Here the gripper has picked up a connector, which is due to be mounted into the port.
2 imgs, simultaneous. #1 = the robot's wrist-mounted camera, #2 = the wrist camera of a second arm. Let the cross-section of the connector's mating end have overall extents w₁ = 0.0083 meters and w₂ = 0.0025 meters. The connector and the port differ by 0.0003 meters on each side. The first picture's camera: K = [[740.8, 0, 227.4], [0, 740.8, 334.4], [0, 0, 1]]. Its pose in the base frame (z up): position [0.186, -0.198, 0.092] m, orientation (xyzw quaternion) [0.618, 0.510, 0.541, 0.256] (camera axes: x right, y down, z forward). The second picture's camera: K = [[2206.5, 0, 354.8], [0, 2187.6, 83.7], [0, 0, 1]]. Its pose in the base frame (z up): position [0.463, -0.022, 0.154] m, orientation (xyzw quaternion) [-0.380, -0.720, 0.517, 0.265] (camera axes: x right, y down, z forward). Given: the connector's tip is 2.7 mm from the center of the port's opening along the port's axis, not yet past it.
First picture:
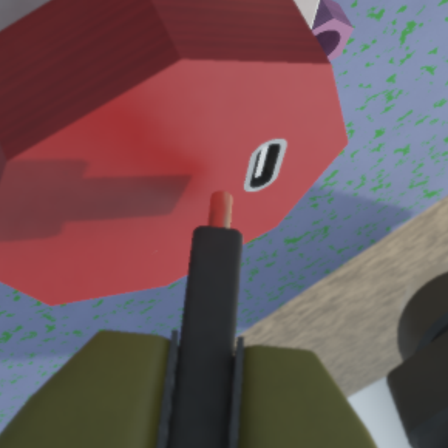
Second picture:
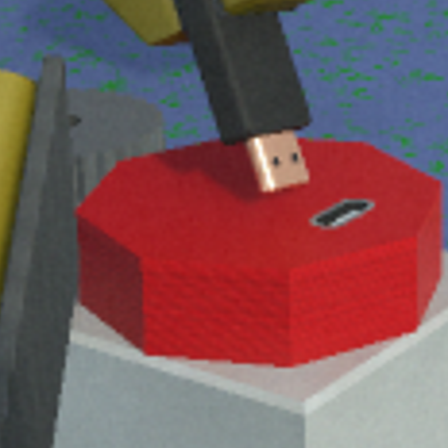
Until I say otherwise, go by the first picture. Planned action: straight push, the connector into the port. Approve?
Not yet. Tilt the connector's rear end 23.0 degrees right and 21.1 degrees to the far side, pivoting on its tip. Move the connector 7.1 mm right. Then slide it straight in.
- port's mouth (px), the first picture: (264, 166)
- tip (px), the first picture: (220, 213)
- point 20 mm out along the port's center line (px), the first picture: (341, 313)
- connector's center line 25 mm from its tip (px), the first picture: (200, 406)
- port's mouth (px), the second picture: (342, 213)
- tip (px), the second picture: (286, 188)
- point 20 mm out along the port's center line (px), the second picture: (340, 59)
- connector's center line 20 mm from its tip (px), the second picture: (237, 36)
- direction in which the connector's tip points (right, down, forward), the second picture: [0.31, 0.94, -0.12]
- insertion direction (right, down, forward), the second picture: [0.01, 0.95, 0.32]
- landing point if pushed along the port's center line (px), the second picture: (286, 208)
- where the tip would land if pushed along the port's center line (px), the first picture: (210, 194)
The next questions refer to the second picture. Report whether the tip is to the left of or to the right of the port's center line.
left
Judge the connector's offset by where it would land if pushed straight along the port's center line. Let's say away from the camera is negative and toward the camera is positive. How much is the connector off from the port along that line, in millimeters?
-1.9 mm
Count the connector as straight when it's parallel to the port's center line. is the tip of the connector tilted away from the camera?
no
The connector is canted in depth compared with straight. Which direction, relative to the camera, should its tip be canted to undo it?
Away from the camera
